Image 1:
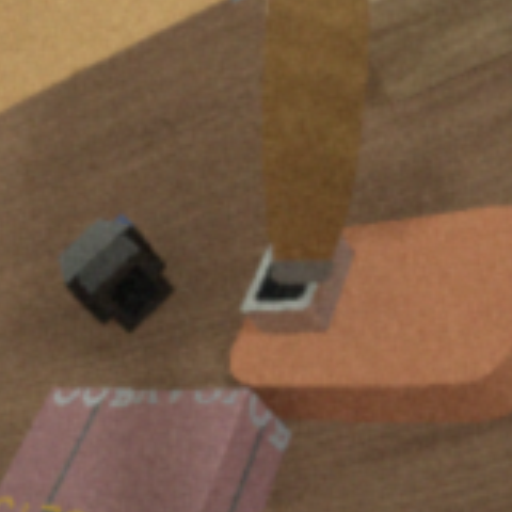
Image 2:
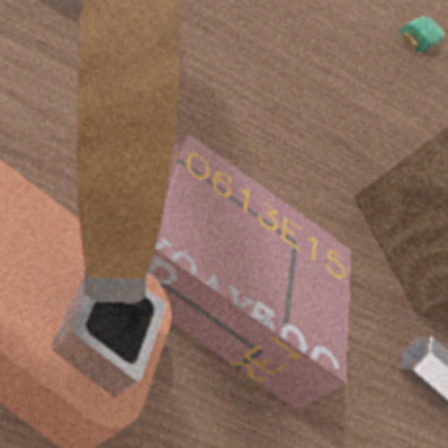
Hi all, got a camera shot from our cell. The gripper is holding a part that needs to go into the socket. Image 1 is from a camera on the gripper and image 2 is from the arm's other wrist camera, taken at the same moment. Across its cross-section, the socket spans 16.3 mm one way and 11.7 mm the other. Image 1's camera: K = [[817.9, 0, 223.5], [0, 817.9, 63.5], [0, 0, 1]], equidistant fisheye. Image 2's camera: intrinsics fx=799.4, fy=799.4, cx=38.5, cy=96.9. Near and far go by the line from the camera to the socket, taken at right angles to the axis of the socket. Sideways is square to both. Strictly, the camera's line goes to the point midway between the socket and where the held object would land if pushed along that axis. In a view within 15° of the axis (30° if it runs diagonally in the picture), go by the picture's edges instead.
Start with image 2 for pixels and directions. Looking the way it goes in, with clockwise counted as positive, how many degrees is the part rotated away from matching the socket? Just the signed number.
-19
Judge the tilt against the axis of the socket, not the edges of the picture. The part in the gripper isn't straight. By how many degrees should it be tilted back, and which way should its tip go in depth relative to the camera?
15°, tip toward the camera
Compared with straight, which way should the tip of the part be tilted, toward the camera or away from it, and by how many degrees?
Toward the camera, 15°
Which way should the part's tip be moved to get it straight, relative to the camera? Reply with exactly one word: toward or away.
toward
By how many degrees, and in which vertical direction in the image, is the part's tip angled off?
27° down
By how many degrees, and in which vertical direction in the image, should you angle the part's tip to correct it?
27° up
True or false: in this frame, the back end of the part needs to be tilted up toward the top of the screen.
False
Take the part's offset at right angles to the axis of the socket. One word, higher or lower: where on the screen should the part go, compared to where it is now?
lower
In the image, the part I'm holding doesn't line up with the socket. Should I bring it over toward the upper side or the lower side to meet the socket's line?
lower
